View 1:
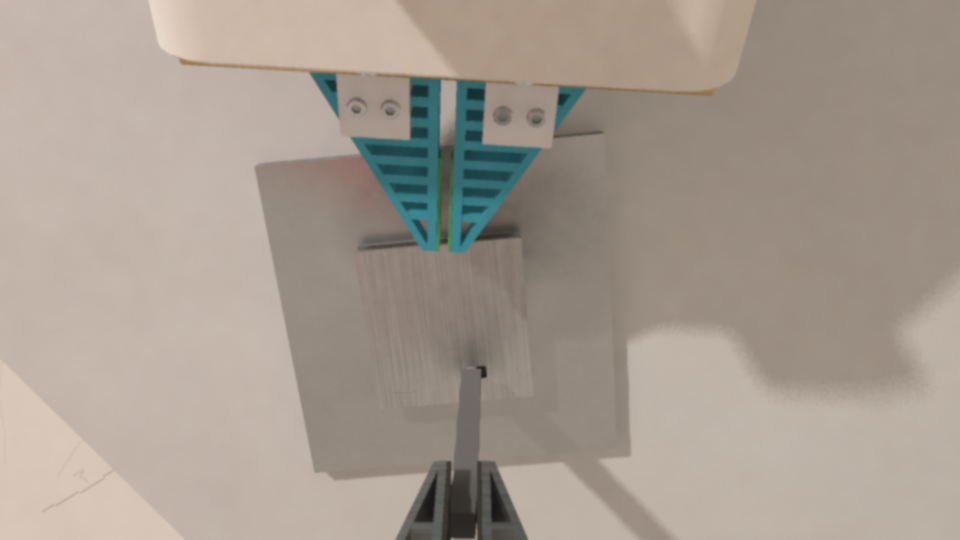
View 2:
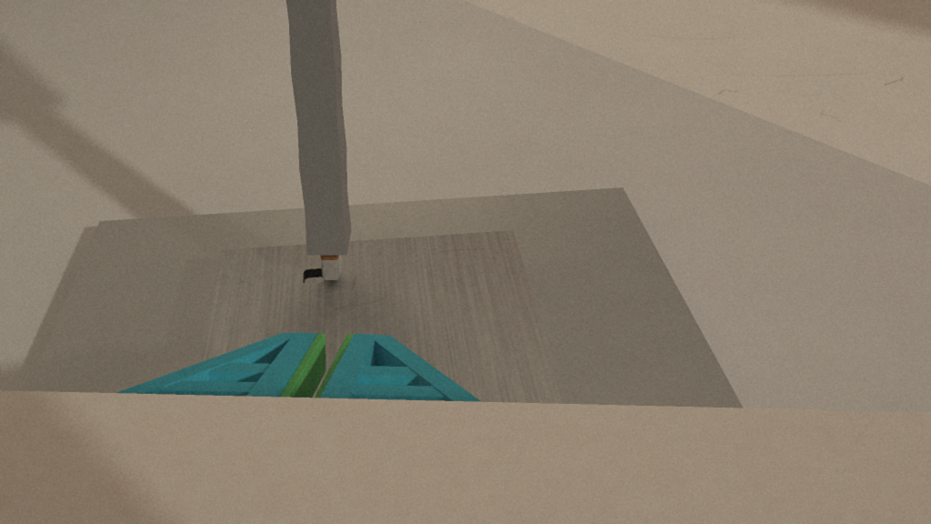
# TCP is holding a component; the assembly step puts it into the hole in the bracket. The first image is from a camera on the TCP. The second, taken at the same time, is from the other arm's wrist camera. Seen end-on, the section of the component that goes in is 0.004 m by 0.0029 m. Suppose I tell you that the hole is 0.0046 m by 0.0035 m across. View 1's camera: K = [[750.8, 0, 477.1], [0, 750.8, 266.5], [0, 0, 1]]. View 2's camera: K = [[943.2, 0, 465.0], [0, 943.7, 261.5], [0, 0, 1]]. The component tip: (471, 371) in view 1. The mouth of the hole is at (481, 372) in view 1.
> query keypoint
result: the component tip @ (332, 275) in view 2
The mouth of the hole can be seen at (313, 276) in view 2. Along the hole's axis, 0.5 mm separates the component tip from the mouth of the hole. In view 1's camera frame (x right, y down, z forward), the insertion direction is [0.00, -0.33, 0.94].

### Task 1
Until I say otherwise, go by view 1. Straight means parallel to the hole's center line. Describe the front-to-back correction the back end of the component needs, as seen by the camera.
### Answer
Leaning toward the camera
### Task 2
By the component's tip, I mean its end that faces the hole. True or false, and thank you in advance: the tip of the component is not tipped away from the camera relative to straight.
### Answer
True
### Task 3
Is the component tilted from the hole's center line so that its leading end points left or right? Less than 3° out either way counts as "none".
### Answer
none
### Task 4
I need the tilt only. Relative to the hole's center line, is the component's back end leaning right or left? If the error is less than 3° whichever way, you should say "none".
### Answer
none
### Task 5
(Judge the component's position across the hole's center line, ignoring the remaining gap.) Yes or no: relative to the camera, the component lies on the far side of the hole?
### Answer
No
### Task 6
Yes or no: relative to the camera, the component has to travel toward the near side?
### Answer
No
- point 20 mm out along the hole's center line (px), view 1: (481, 402)
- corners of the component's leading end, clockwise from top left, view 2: (326, 270), (340, 270), (338, 280), (323, 280)
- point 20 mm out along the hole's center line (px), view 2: (301, 169)
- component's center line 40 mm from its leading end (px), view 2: (315, 40)
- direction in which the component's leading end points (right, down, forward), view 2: [-0.01, 0.86, 0.50]
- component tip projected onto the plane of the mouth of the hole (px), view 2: (332, 277)
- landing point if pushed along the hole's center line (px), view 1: (471, 370)
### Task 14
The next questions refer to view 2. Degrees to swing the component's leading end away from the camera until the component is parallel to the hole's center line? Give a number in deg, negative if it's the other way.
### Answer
+2
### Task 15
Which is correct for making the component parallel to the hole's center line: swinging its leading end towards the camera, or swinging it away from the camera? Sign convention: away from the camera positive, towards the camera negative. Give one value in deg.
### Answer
+2
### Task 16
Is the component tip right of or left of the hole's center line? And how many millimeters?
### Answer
right, 3.0 mm
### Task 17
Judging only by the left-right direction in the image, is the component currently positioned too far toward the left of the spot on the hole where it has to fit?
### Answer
No
